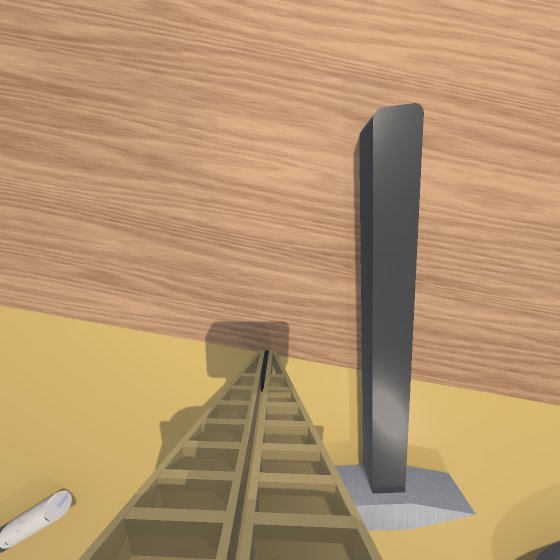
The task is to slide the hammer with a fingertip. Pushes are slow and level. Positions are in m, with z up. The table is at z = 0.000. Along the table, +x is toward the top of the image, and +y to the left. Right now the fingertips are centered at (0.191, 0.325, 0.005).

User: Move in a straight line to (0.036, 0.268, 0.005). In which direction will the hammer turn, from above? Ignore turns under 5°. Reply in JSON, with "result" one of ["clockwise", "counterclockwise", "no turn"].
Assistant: {"result": "counterclockwise"}

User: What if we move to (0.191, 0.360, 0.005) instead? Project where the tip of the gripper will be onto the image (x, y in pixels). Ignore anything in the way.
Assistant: (207, 355)
